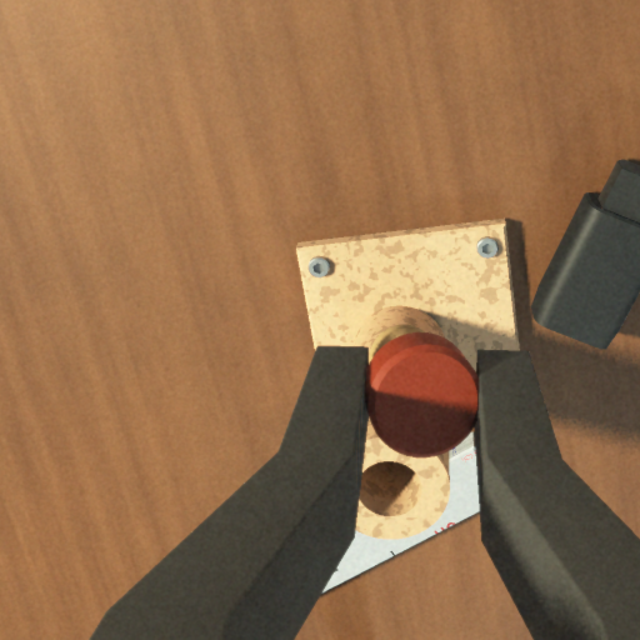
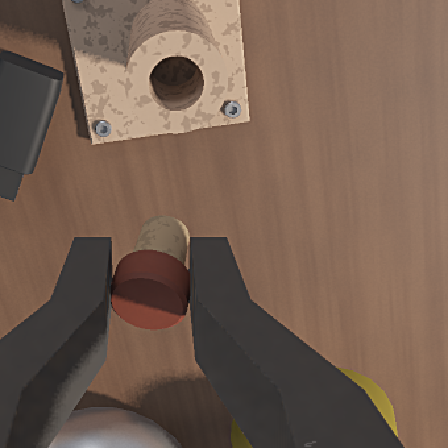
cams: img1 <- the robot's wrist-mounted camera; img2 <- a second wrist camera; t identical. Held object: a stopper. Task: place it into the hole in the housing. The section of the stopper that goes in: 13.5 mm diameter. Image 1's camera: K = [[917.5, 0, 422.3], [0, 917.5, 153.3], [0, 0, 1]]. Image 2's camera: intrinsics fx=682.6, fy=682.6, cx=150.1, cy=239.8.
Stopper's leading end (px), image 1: (402, 357)
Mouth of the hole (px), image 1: (389, 489)
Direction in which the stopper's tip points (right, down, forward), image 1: [-0.17, -0.07, 0.98]
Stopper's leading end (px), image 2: (165, 234)
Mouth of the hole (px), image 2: (176, 83)
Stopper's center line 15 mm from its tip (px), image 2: (154, 273)
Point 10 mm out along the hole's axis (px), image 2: (177, 94)
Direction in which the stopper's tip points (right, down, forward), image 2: [0.18, -0.64, 0.75]
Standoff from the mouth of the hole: 10 mm
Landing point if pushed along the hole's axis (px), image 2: (164, 218)
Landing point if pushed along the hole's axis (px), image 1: (404, 332)

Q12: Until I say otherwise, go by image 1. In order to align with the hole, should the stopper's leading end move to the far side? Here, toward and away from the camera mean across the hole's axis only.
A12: Yes

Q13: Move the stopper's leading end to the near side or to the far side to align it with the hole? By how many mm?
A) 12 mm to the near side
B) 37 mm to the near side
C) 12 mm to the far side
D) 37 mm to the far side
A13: D

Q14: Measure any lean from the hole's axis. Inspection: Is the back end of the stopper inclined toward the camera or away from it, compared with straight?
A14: The back end is inclined 14° toward the camera.

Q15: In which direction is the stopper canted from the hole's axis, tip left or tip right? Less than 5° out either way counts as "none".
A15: Left

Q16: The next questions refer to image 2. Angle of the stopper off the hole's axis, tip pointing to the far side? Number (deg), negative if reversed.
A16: -12

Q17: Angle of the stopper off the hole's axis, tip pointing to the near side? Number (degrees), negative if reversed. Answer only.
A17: 12
